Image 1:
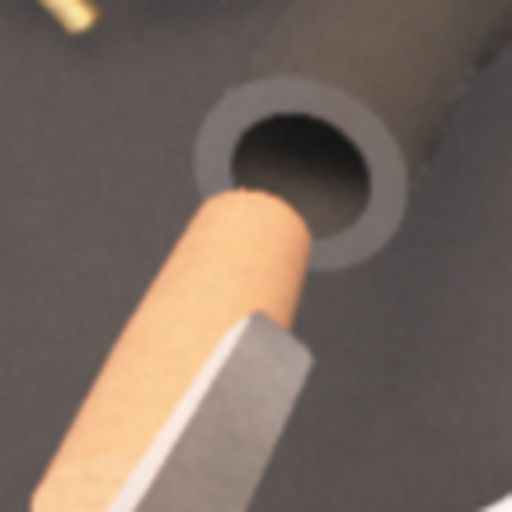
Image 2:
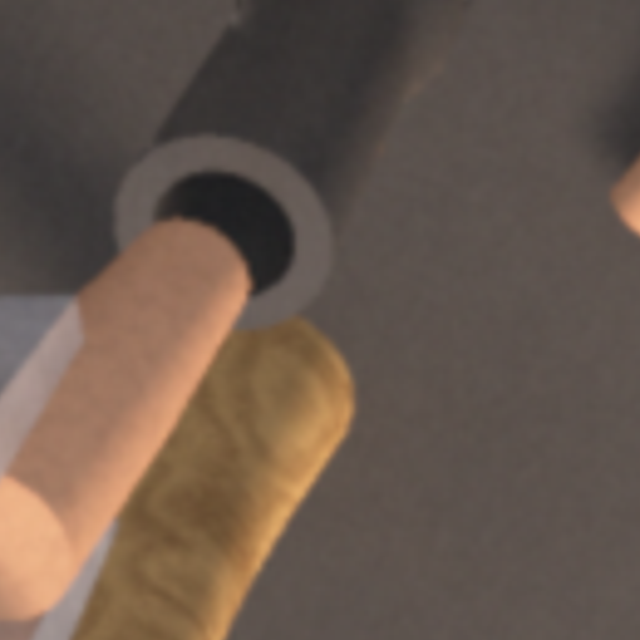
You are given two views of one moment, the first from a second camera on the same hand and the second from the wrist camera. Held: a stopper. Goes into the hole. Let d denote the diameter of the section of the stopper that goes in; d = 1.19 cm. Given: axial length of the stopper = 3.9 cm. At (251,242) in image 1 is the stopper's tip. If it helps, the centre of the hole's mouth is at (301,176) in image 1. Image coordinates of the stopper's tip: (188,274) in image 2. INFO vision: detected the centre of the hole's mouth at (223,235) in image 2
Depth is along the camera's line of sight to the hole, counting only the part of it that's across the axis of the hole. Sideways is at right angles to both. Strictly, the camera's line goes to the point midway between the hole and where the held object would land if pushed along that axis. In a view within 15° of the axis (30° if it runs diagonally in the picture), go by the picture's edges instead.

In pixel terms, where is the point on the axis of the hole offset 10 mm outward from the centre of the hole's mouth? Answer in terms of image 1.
(271,225)
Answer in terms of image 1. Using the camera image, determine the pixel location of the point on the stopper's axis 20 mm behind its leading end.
(194,374)
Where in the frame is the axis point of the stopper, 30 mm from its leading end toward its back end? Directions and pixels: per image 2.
(35,471)
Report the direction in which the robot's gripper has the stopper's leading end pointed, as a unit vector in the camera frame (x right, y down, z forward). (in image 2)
[0.11, -0.50, 0.86]
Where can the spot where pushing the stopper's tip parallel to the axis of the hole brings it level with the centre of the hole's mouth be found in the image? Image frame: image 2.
(222,214)
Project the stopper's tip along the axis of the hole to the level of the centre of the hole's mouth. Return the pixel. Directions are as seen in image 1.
(285,189)
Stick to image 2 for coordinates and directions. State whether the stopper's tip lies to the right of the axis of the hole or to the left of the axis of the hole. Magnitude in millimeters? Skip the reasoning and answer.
Left, 1.0 mm
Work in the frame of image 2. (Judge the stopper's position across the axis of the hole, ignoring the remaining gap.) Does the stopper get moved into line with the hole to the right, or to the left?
right
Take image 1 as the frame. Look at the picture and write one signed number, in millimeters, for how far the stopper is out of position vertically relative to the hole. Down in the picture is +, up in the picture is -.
+1.2 mm
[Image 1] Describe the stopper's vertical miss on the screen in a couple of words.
Too far down
